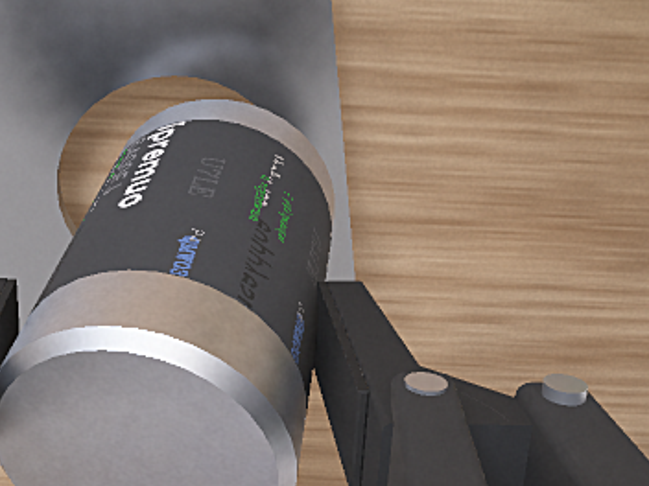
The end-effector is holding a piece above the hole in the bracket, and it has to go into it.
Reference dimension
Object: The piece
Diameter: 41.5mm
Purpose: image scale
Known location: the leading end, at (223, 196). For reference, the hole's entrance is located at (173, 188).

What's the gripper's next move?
Swing the piece's back end 13° right and 5° closer to the camera, pivoting on its leading end. Move the piece 9 mm left and 2 mm farther from the camera. Then slide it straight in.
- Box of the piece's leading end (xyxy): [127, 105, 324, 278]
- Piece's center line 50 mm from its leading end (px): (164, 370)
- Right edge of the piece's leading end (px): (324, 199)
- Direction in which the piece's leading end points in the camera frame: [0.23, -0.55, 0.80]
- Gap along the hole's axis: 9 mm
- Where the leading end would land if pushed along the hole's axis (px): (220, 176)
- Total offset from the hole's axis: 10 mm
